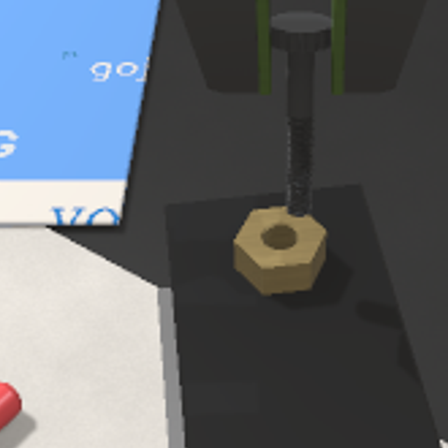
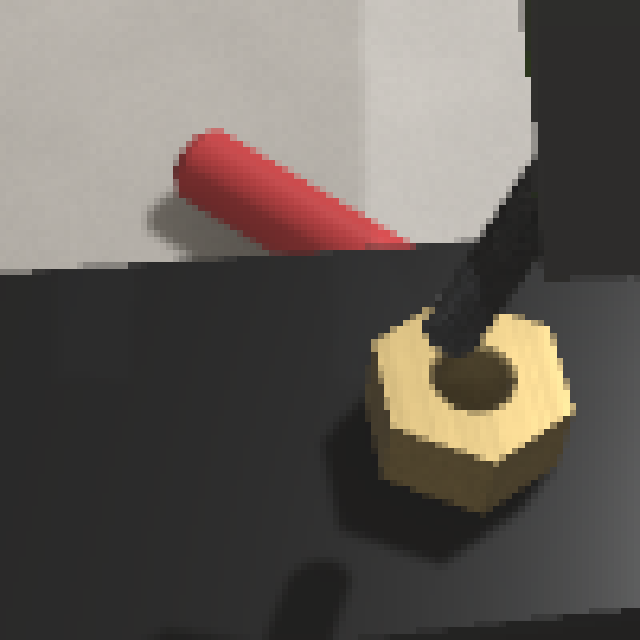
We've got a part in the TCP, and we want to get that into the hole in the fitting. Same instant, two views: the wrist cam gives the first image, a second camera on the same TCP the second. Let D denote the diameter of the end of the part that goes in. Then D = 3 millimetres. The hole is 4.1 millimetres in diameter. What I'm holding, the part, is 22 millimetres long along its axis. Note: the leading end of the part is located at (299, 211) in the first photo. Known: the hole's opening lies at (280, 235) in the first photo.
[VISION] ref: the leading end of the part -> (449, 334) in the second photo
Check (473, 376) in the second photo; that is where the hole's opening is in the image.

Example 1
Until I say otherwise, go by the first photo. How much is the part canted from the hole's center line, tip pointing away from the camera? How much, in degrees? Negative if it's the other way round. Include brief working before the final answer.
If it were straight, the part would be seen about 46° from end-on
It's seen about 62° from end-on
Its upper end leans 62 - 46 = 16° farther from the camera, so its tip points closer to the camera
Final answer: -16
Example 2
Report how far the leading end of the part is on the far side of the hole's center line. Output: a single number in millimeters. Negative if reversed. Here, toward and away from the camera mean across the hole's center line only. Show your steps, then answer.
The first photo: tip at (299, 211), hole at (280, 235)
The second photo: tip at (449, 334), hole at (473, 376)
Let g be the gap along the axis, d the offset away from the first photo's camera, and s the offset to the right in the first photo
s ≈ 2.1 mm
In the first photo it looks 2.7 mm out along the axis: 0.71 g + 0.71 d - 0.01 s = 2.7
In the second photo it looks -1.6 mm across the axis (right is positive): 0.97 d + 0.22 s = -1.6
Solving: g = 6.0 mm, d = -2.1 mm
Final answer: -2.1
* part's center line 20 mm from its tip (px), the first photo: (301, 41)
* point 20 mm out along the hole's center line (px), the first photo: (279, 99)
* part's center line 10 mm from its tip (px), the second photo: (535, 209)
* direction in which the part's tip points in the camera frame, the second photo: [-0.43, 0.65, 0.62]
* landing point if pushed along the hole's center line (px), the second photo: (433, 407)
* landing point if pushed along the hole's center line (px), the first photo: (298, 248)
